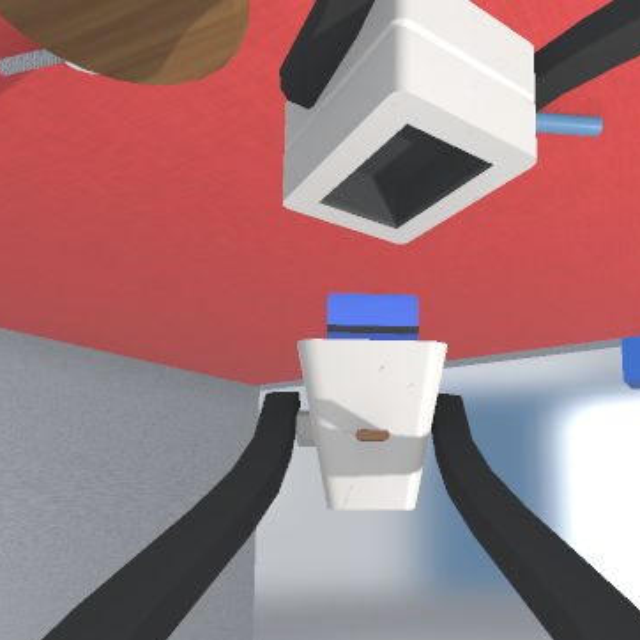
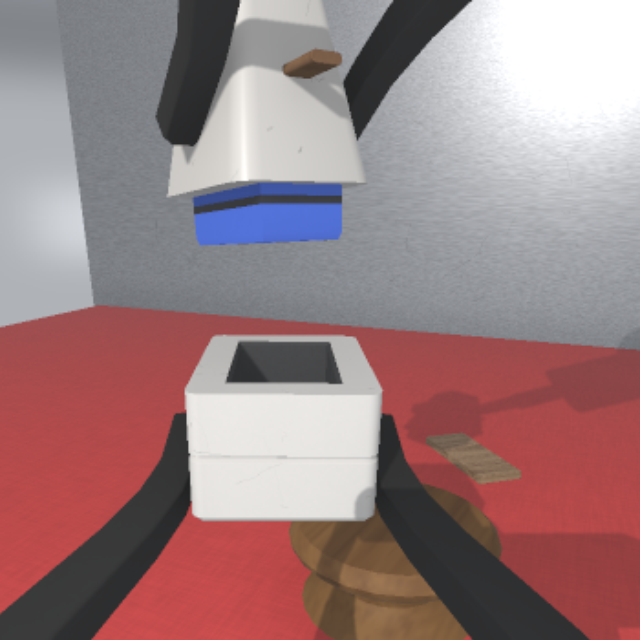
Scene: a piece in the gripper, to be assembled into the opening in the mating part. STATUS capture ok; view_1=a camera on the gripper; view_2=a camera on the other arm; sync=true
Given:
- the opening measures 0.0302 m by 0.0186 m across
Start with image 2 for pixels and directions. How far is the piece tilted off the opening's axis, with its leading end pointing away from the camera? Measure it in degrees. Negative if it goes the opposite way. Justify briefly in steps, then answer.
If it were straight, the piece would be seen about 86° from end-on
It's seen about 90° from end-on
Its back end leans 90 - 86 = 4° away from the camera, so its leading end points towards the camera
Answer: -4

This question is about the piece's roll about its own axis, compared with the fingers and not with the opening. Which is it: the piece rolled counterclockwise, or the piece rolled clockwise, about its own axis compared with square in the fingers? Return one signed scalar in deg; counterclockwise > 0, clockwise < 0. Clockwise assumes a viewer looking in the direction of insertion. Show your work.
Across its leading end, its midline runs from (228, 244) to (299, 241)
Square in the fingers, that would run from (228, 244) to (299, 241)
So it's rolled about 0°
Answer: 0

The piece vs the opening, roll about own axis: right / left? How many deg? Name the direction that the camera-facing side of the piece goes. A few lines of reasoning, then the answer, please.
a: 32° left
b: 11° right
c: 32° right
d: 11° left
Across its leading end, its midline runs from (228, 244) to (299, 241)
Matched to the opening, that would run from (224, 244) to (305, 240)
So it's rolled about 32° right
Answer: c

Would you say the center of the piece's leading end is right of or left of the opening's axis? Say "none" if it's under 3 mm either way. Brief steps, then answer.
Leading end at (265, 242), opening at (284, 359)
Gap along the axis ≈ 20.6 mm
Pushed straight in, it lands at (265, 340)
Its miss has a component of 18.2 px left
Scale that way ≈ 4.82 px/mm
Offset = 18.2 / 4.82 = 3.8 mm
Answer: left

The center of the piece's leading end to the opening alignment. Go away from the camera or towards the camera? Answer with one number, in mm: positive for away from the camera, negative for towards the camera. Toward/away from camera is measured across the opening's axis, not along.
-16.5

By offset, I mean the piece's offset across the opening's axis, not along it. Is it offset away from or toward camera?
Away

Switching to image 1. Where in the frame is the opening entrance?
(400, 184)

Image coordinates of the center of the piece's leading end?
(372, 311)

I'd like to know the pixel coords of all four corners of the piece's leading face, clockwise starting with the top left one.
(329, 292), (415, 295), (405, 325), (336, 324)

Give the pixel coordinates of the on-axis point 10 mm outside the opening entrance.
(400, 232)

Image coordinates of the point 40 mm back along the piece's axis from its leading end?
(370, 493)

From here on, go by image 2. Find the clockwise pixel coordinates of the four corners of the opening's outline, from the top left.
(241, 342), (326, 342), (338, 382), (229, 381)

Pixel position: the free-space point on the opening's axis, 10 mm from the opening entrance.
(284, 307)

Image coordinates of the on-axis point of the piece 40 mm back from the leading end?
(253, 16)

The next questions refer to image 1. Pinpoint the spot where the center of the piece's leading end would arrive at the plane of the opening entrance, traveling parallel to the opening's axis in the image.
(373, 222)
